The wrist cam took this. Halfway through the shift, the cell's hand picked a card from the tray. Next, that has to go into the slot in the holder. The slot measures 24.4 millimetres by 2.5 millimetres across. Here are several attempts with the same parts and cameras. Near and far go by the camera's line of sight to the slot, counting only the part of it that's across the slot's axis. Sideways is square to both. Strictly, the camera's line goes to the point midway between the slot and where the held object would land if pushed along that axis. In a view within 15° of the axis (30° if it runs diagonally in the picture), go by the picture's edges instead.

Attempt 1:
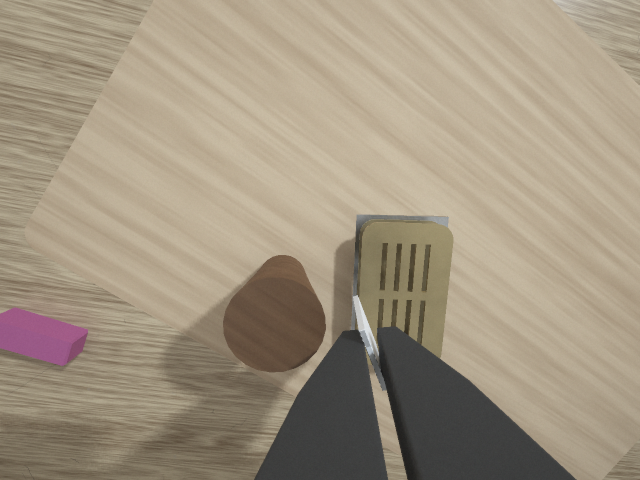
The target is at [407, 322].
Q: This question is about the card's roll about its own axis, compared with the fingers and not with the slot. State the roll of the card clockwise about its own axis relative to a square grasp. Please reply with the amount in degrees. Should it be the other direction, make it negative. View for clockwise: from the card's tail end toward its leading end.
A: -14
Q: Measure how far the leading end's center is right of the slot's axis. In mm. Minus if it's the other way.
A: -18.4
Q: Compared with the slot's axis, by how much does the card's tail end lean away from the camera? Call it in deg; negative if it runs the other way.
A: 0
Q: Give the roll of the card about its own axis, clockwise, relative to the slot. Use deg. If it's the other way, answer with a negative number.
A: -23
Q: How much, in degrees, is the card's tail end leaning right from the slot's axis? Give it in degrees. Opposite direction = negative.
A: 0
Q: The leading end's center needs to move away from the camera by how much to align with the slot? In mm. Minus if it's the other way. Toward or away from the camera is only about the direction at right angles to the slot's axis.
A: +19.0
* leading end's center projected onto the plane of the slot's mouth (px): [360, 302]

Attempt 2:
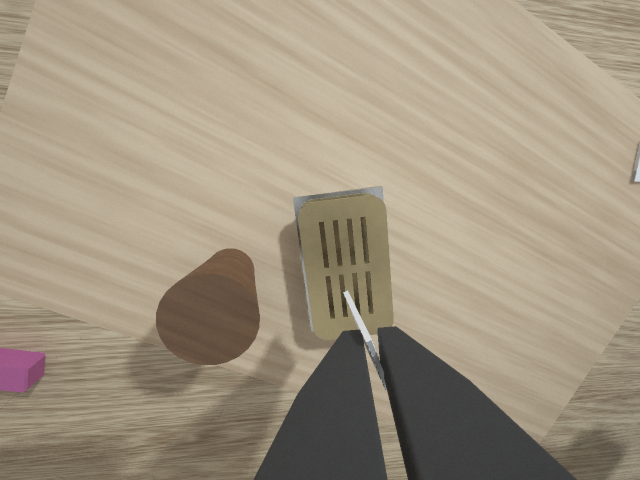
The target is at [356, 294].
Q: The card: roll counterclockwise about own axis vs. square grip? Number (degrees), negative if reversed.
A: +13
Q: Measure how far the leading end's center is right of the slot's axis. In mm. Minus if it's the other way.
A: -3.7
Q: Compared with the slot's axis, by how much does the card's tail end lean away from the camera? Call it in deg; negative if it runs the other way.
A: +9
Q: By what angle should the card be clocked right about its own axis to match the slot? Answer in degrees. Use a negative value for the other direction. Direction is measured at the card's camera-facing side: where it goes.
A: +15
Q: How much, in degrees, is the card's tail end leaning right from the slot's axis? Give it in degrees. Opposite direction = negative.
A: +5
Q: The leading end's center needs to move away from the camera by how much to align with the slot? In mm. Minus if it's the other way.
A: +5.0
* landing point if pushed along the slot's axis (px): [347, 288]

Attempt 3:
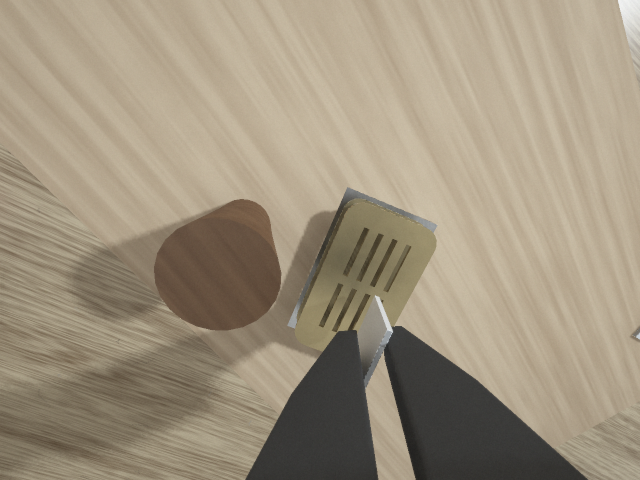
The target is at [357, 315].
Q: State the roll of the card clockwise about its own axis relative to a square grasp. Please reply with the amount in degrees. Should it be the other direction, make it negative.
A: +28
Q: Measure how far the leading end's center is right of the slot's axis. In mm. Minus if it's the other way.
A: +3.4
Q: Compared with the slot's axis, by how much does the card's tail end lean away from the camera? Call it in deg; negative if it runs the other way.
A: -6
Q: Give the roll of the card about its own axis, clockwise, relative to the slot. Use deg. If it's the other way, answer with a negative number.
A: -1
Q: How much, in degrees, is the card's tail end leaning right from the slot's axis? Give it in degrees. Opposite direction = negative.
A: -1
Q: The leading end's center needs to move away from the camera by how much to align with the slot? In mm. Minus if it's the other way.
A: +3.4
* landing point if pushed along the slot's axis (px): [362, 307]

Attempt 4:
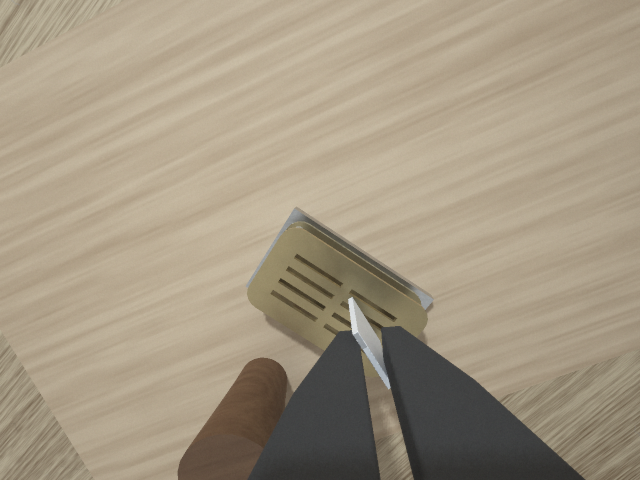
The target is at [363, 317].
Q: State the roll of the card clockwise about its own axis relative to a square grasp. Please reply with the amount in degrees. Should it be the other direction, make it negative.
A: -25
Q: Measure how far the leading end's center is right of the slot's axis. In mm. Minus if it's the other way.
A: 0.0
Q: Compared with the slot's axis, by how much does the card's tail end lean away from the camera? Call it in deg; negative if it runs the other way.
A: -4
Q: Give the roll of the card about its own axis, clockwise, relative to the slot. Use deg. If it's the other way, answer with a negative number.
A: +25
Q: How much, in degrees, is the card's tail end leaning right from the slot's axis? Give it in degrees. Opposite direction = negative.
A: +4
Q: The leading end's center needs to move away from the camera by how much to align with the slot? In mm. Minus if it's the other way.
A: 0.0
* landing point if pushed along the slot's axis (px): [364, 317]
